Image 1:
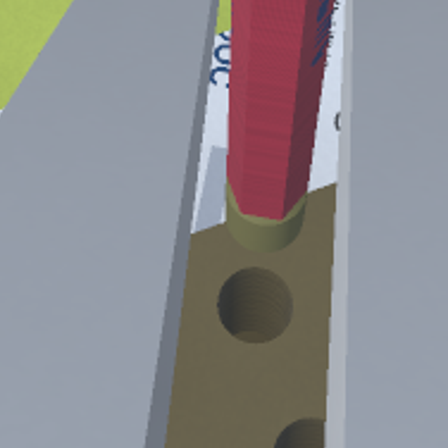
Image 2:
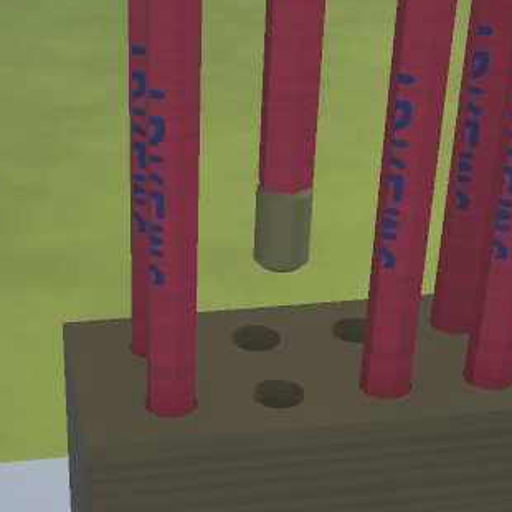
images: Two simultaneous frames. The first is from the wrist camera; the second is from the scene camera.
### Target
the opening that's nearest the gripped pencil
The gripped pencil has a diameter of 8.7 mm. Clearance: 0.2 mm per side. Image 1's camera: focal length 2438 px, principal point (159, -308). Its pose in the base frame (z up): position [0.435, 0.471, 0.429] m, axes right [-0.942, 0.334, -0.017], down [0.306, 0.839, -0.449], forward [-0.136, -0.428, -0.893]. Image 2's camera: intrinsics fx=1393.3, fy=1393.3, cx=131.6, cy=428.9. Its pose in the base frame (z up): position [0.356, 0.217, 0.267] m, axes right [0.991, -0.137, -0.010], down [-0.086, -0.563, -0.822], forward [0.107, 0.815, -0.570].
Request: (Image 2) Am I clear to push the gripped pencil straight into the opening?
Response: No. Move the gripped pencil 0.9 mm right and 3.7 mm to the far side. Then push it straight in.
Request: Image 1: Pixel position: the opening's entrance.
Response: (255, 305)
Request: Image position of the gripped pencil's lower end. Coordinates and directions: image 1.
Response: (264, 215)
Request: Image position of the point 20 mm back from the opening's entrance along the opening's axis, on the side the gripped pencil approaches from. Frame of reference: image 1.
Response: (258, 265)
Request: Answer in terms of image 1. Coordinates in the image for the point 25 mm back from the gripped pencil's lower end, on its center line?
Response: (269, 152)
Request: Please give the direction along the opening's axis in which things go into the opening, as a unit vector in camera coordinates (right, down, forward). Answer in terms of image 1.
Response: [0.02, 0.45, 0.89]
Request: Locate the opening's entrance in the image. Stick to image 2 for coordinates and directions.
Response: (278, 393)
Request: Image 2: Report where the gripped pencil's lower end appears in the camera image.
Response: (280, 262)
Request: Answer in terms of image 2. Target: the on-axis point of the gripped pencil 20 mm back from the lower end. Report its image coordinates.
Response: (287, 143)
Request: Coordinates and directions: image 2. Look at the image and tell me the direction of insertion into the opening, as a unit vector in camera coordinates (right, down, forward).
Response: [0.01, 0.82, 0.57]
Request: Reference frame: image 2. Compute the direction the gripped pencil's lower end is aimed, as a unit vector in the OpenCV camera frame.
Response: [0.01, 0.82, 0.57]
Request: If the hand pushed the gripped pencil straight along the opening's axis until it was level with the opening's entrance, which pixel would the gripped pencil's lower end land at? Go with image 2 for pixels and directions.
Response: (272, 405)
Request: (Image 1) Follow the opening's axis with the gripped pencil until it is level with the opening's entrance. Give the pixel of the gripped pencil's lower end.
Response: (259, 274)
